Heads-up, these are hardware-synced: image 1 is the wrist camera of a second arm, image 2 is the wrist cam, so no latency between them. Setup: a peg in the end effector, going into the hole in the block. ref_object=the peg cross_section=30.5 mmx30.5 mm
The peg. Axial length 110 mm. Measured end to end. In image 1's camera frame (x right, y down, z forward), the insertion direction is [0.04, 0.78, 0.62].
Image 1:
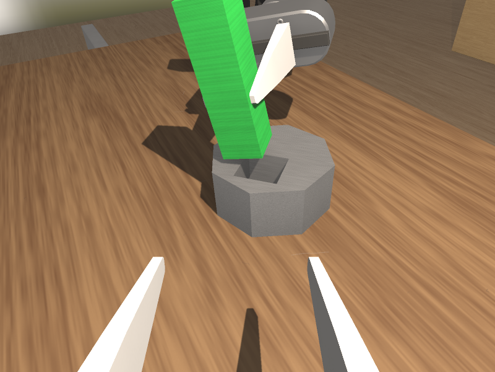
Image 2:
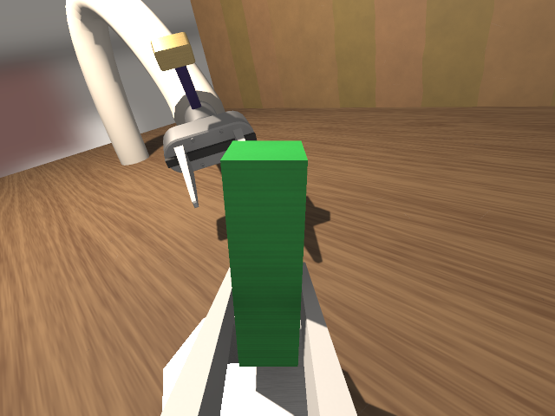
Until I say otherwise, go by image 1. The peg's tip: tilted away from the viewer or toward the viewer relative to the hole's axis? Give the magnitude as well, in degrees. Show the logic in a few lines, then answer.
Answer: Tip at [248, 146]
50 mm back along its center line: [231, 85]
If it were straight, that would be at [245, 83]
The difference has a component of 0.1 px toward the viewer
At about 0.6 px/mm, that's 0.1 / 0.6 = 0.2 mm
Its top leans asin(0.2 / 50) = 0° that way
Final answer: 0°

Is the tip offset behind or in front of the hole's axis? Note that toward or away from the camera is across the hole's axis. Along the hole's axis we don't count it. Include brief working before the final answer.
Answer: Image 1: tip at [248, 146], hole at [261, 167]
Image 2: tip at [269, 341], hole at [251, 337]
Let g be the gap along the axis, d the offset away from image 1's camera, and s the offset to the right in image 1
s ≈ -9.7 mm
In image 1 it looks 15.6 mm out along the axis: 0.81 g + 0.58 d + 0.01 s = 15.6
In image 2 it looks -5.7 mm out along the axis: 0.63 g - 0.77 d + 0.05 s = -5.7
Solving: g = 9.2 mm, d = 14.3 mm
Final answer: Behind

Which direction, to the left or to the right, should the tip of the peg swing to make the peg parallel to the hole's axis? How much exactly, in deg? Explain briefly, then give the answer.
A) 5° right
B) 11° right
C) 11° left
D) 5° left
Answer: Tip at [248, 146]
50 mm back along its center line: [231, 85]
If it were straight, that would be at [245, 83]
The difference has a component of 13.8 px to the left
At about 1.48 px/mm, that's 13.8 / 1.48 = 9.3 mm
Its top leans asin(9.3 / 50) = 11° that way, so its tip points to the right
Final answer: C

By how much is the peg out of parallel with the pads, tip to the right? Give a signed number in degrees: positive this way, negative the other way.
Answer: 0

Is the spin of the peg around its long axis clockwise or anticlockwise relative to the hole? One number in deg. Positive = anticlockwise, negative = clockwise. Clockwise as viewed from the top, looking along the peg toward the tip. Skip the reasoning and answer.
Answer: 4

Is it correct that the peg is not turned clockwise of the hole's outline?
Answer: Yes
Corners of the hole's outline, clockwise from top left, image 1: [248, 152], [288, 158], [276, 184], [233, 175]
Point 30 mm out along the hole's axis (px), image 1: [261, 131]
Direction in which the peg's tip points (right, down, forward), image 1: [0.23, 0.76, 0.61]
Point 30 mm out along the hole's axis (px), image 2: [239, 303]
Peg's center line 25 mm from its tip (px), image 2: [268, 308]
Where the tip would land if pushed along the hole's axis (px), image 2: [272, 351]
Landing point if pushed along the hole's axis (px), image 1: [248, 156]

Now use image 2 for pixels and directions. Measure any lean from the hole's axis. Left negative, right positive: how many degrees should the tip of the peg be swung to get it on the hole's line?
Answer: 11°

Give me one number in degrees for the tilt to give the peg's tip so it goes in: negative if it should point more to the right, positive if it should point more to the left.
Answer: -11°
